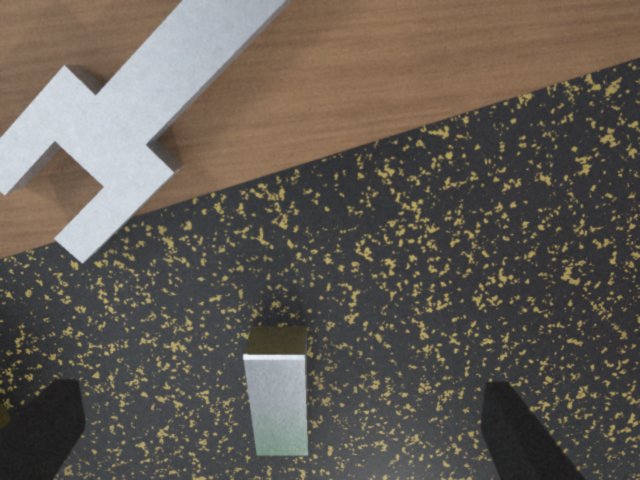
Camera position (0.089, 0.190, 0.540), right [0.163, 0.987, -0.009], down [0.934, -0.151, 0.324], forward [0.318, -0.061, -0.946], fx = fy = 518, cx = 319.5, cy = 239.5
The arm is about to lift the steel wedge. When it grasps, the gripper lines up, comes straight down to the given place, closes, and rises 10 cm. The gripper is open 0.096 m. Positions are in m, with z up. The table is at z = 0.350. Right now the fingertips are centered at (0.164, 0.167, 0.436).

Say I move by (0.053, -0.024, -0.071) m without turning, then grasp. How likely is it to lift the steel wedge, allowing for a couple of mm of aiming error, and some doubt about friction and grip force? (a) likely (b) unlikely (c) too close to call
c
